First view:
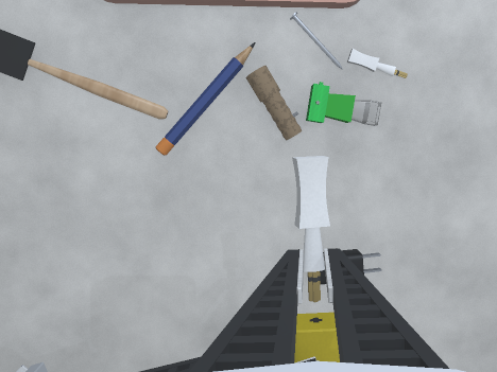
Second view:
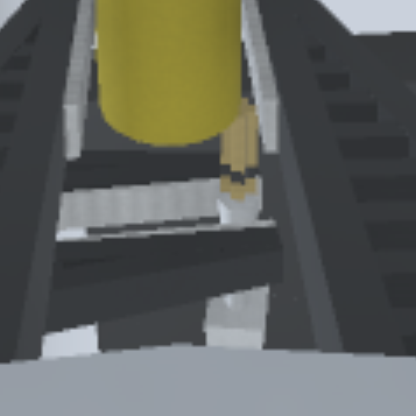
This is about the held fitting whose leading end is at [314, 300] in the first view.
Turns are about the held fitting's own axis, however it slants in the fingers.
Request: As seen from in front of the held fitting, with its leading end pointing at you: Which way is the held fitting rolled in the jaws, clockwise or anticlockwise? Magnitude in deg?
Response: 14.5° clockwise
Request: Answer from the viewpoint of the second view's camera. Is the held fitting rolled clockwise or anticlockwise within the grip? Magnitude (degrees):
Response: 14.5° clockwise
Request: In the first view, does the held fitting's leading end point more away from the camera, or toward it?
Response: Away
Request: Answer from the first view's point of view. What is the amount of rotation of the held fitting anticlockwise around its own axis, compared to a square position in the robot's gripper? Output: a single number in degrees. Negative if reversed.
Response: 14.5
